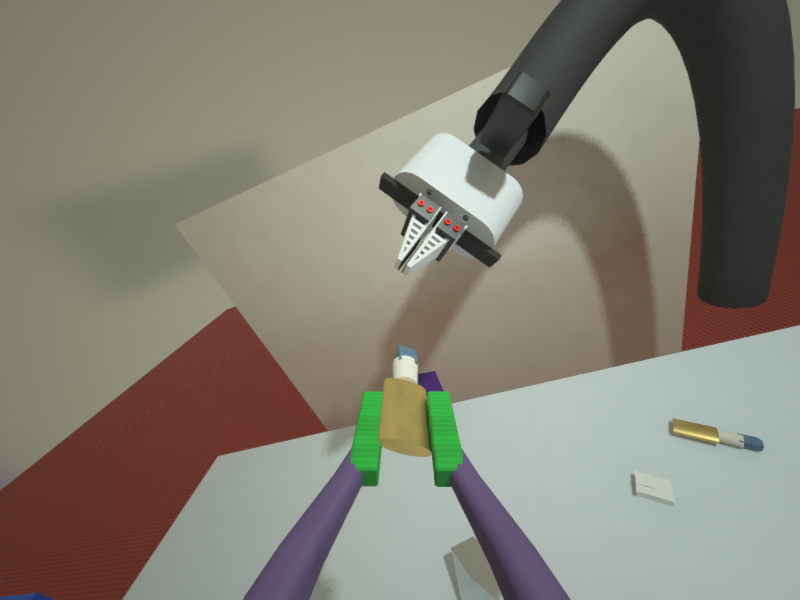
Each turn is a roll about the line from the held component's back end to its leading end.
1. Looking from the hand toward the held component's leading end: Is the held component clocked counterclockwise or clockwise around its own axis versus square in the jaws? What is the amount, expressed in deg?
clockwise, 18 degrees
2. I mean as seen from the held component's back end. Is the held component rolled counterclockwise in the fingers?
no
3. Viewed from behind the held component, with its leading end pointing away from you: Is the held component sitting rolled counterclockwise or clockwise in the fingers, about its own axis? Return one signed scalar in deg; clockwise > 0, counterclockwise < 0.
18
